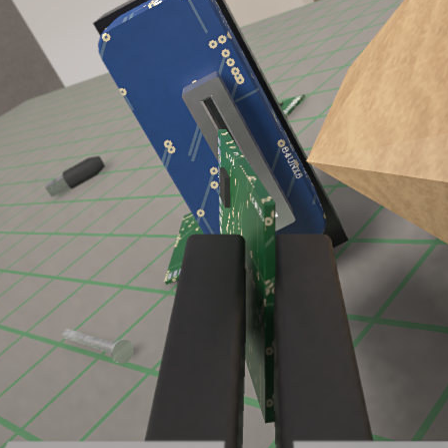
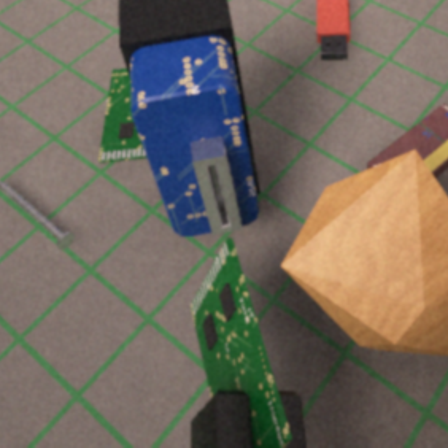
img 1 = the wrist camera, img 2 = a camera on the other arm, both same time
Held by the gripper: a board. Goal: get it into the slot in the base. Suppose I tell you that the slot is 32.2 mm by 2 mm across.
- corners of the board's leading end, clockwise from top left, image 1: (217, 129), (225, 128), (228, 280), (220, 281)
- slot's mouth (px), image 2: (219, 198)
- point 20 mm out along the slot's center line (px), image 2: (226, 258)
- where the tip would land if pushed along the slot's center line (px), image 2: (202, 201)
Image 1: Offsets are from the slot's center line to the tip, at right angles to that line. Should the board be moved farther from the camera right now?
No
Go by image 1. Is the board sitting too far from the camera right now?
Yes
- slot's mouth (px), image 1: (240, 159)
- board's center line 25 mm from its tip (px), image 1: (241, 250)
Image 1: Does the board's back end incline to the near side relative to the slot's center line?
yes
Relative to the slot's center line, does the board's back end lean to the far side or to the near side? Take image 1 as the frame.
near side
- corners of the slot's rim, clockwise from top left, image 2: (207, 167), (214, 165), (229, 225), (222, 226)
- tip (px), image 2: (210, 272)
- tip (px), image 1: (223, 206)
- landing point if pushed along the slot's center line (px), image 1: (221, 170)
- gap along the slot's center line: 23 mm
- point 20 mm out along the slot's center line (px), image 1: (243, 189)
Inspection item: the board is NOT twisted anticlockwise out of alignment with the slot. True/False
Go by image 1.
True
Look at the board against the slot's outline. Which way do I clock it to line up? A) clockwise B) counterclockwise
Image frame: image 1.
B
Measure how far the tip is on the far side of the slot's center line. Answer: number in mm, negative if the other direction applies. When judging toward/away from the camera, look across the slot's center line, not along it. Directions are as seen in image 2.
1
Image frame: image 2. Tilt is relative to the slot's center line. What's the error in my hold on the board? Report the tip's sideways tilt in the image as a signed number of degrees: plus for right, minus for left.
-7°
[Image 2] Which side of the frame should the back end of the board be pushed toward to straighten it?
Left
